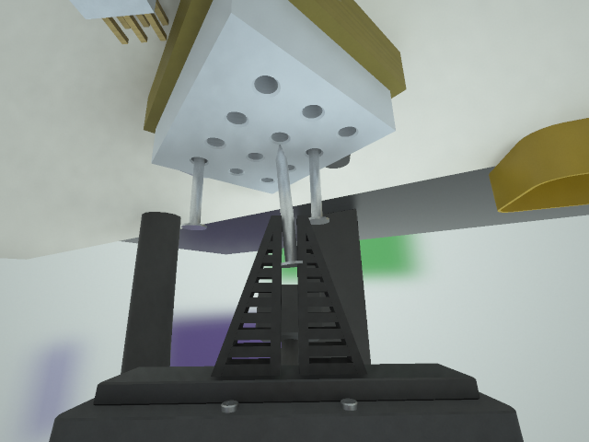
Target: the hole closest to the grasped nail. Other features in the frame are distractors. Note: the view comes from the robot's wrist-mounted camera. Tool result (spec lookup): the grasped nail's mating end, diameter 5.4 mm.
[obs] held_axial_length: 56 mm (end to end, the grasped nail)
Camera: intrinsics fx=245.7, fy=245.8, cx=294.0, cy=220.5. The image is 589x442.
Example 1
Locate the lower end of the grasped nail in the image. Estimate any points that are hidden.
(279, 144)
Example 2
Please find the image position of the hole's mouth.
(279, 138)
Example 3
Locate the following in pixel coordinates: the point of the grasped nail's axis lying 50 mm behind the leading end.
(290, 251)
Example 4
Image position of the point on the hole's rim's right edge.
(288, 138)
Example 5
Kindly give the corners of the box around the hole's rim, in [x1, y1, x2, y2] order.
[271, 133, 288, 143]
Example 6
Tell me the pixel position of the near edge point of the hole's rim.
(279, 133)
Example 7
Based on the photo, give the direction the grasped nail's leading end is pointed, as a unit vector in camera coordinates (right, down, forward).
[-0.11, -0.95, 0.30]
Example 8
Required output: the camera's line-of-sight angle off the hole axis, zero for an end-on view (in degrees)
57 degrees
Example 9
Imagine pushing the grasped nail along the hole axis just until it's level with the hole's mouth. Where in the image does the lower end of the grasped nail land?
(279, 139)
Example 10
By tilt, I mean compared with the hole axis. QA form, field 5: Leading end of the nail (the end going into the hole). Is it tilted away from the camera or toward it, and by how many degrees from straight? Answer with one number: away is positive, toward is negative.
3°
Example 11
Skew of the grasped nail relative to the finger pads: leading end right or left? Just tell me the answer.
Left
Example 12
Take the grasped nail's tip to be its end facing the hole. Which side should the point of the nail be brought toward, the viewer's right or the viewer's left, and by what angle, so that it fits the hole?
The viewer's right, 5°
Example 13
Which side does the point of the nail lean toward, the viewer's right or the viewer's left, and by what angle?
The viewer's left, 5°
